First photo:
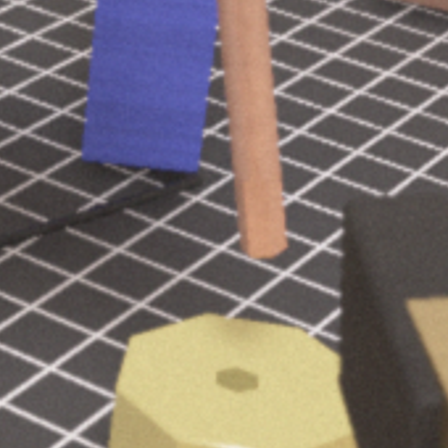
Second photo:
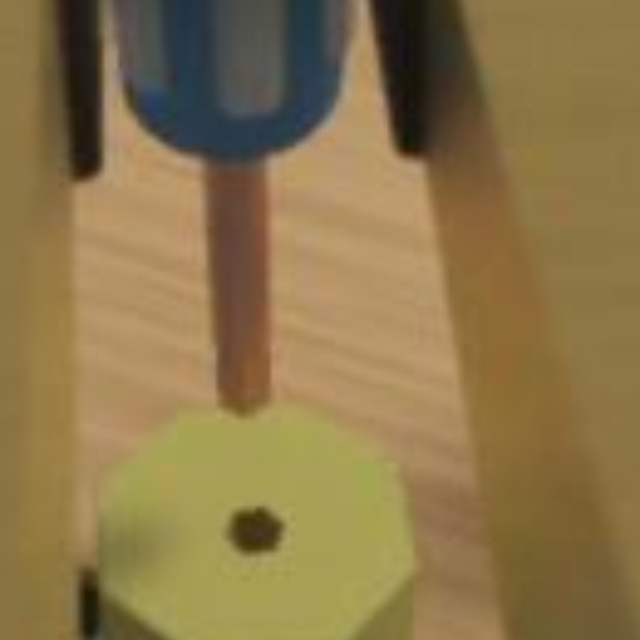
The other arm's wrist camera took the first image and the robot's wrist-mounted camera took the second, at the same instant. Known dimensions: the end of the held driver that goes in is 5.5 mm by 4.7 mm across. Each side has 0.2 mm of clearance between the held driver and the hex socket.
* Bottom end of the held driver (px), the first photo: x=264, y=250
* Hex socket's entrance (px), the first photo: x=237, y=379
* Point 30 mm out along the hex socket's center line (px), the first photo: x=270, y=161
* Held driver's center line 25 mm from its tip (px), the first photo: x=245, y=50
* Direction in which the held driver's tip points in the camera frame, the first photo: [0.12, 0.89, 0.44]
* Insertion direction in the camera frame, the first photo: [-0.09, 0.86, 0.51]
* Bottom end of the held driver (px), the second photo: x=243, y=393
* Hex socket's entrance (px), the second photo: x=254, y=530
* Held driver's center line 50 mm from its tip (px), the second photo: x=231, y=61
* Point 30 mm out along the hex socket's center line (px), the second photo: x=256, y=304
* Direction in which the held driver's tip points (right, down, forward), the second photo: [0.03, 0.70, 0.72]
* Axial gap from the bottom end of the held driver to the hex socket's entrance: 17.9 mm
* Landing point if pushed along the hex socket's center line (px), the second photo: x=243, y=524
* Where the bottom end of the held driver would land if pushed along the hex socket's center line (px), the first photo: x=244, y=376
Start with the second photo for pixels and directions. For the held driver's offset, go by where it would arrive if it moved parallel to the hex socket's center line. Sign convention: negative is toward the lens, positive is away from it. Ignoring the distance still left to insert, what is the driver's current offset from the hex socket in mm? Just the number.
0.7
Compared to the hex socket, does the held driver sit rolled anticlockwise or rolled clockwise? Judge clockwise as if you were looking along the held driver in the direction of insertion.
Anticlockwise
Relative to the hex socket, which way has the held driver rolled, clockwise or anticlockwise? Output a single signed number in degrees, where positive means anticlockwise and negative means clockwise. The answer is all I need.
21.0
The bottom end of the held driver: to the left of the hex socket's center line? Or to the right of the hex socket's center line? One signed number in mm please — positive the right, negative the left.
-1.1
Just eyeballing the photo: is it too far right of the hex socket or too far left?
It's too far left.
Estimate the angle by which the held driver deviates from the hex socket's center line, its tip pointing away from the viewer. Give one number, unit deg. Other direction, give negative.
12.8
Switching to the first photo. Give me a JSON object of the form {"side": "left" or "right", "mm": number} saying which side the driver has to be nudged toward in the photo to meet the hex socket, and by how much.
{"side": "left", "mm": 0.8}
